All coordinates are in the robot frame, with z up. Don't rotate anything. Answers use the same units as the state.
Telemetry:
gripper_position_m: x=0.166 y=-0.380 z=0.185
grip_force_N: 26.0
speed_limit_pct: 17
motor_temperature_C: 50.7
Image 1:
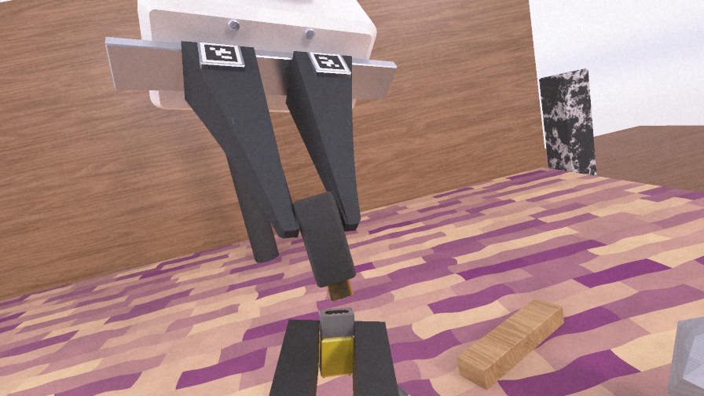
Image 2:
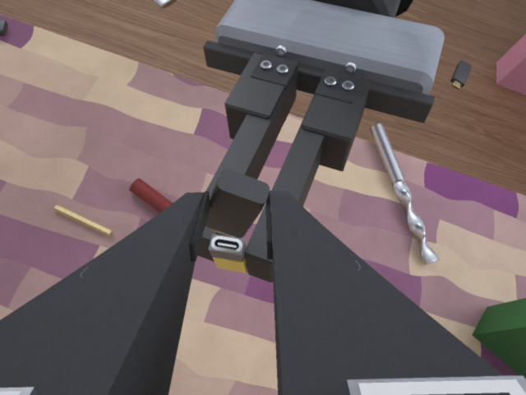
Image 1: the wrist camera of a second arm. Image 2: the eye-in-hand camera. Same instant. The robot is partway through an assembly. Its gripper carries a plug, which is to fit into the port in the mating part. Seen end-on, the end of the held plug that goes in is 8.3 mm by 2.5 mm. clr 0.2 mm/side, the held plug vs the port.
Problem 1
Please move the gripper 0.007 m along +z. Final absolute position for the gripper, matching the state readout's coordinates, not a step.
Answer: x=0.166 y=-0.380 z=0.192
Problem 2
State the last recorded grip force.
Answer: 26.0 N
